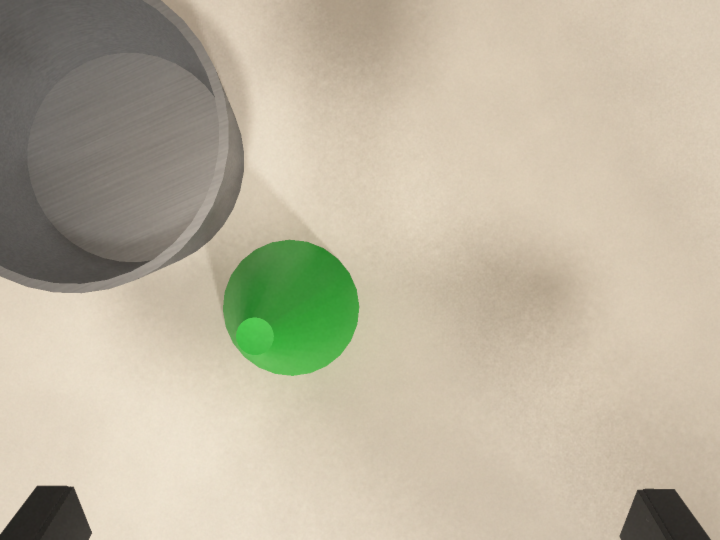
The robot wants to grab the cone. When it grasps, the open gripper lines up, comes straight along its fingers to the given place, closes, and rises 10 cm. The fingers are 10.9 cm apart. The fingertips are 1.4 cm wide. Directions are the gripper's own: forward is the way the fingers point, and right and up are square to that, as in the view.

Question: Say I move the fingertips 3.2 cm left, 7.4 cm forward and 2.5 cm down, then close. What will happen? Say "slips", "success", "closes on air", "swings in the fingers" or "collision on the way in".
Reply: slips

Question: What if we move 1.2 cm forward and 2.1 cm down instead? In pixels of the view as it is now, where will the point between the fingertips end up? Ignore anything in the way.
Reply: (356, 523)

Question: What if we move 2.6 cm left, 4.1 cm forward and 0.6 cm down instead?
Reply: (266, 393)
